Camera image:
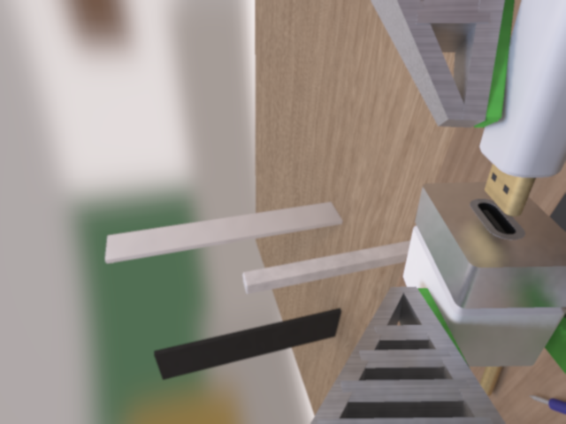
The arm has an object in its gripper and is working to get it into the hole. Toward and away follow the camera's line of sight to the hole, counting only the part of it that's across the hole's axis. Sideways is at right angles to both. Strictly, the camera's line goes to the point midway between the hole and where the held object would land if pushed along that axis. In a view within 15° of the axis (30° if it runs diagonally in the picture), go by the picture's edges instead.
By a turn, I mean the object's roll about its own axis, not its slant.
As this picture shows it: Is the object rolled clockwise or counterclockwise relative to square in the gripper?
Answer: counterclockwise
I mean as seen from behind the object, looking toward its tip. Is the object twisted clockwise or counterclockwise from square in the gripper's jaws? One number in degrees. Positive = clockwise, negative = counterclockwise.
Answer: -10.7
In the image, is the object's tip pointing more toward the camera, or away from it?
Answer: away
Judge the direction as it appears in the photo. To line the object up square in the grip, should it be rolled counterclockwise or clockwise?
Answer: clockwise
